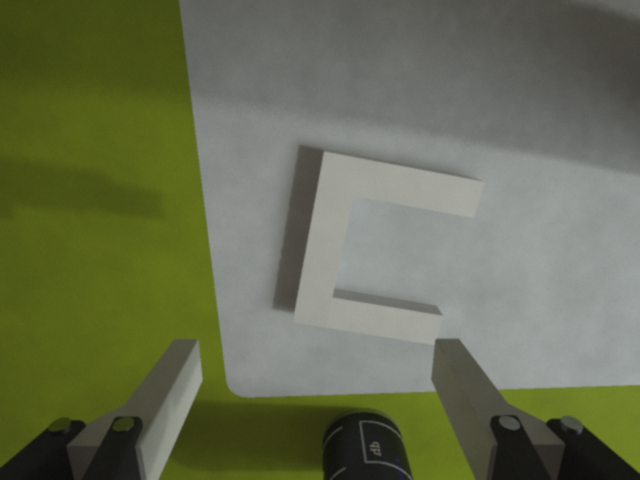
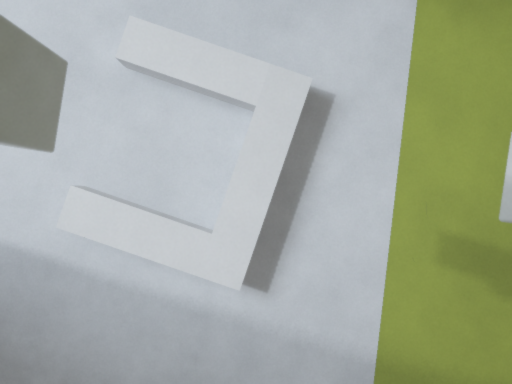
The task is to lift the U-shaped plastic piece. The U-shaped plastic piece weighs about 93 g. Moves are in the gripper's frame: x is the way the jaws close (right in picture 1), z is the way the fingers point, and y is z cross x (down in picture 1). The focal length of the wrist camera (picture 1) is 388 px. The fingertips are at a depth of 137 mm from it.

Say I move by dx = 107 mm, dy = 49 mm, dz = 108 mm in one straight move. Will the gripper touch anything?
No.

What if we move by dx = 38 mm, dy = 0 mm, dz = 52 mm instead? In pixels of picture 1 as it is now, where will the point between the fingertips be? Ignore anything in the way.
[395, 295]

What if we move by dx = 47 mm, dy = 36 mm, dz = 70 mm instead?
[402, 341]

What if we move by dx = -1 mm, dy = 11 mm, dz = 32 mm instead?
[315, 337]
